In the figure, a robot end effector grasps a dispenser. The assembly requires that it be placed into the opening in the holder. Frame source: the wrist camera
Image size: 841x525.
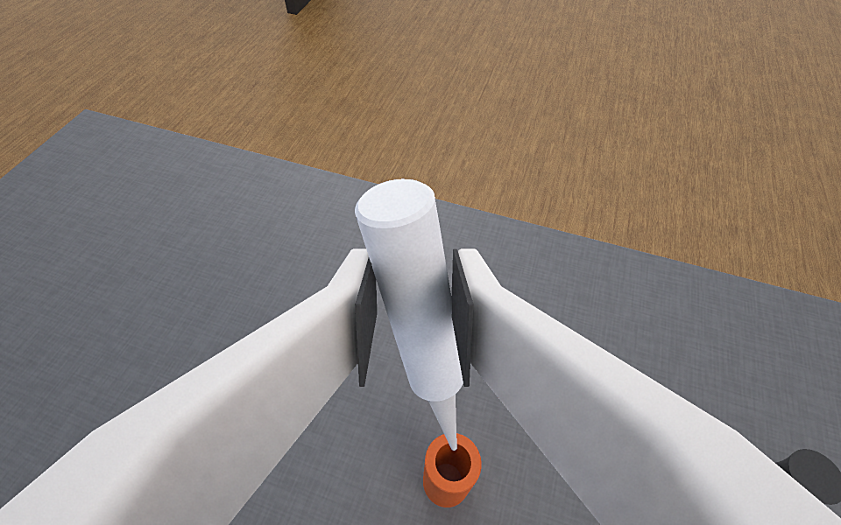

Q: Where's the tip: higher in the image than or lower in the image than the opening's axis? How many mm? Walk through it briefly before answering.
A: Tip at (453, 447), opening at (453, 461)
Gap along the axis ≈ 30.0 mm
Pushed straight in, it lands at (449, 462)
Its miss has a component of 0.9 px toward the bottom of the picture
Scale that way ≈ 2.38 px/mm
Offset = 0.9 / 2.38 = 0.4 mm
Final answer: lower, 0.4 mm
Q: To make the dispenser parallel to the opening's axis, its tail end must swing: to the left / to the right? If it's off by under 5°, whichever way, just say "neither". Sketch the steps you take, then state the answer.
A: Tip at (453, 447)
50 mm back along its center line: (436, 376)
If it were straight, that would be at (466, 409)
The difference has a component of 27.5 px to the left
At about 3.22 px/mm, that's 27.5 / 3.22 = 8.5 mm
Its tail end leans asin(8.5 / 50) = 10° that way, so its tip points to the right
Final answer: right
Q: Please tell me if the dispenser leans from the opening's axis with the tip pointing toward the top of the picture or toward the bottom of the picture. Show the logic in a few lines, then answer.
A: Tip at (453, 447)
50 mm back along its center line: (436, 376)
If it were straight, that would be at (466, 409)
The difference has a component of 35.9 px toward the top of the picture
At about 3.16 px/mm, that's 35.9 / 3.16 = 11.4 mm
Its tail end leans asin(11.4 / 50) = 13° that way, so its tip points toward the bottom of the picture
Final answer: down
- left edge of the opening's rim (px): (435, 461)
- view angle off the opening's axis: 12°
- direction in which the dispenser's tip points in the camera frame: [0.17, 0.73, 0.67]
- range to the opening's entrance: 22.0 cm
